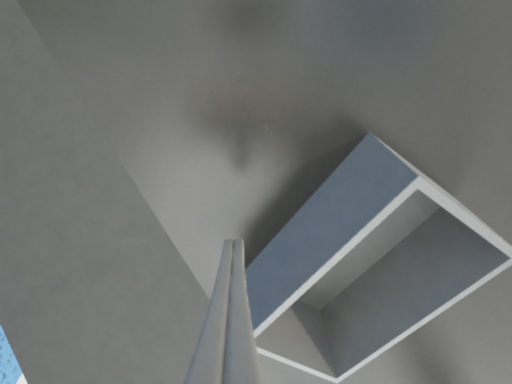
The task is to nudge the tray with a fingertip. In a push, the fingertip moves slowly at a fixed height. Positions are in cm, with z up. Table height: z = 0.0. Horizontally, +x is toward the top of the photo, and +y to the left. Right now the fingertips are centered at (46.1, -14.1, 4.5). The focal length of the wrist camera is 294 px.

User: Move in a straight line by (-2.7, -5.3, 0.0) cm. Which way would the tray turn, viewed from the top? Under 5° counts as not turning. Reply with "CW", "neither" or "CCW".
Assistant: neither

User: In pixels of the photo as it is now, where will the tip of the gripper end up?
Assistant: (338, 284)

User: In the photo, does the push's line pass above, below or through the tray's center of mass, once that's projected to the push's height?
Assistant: Through it
